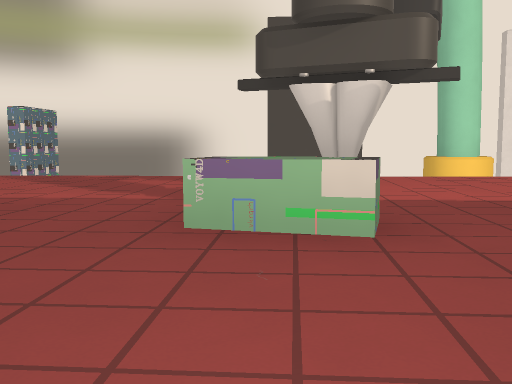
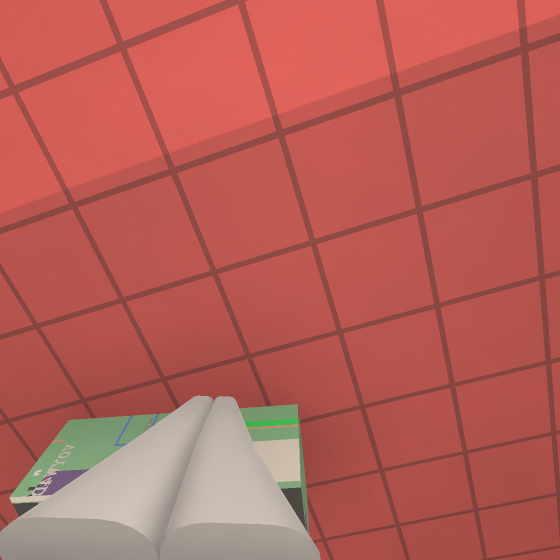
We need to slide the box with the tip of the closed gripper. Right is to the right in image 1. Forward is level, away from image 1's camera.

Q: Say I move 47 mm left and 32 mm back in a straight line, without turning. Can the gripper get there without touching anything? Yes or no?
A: No
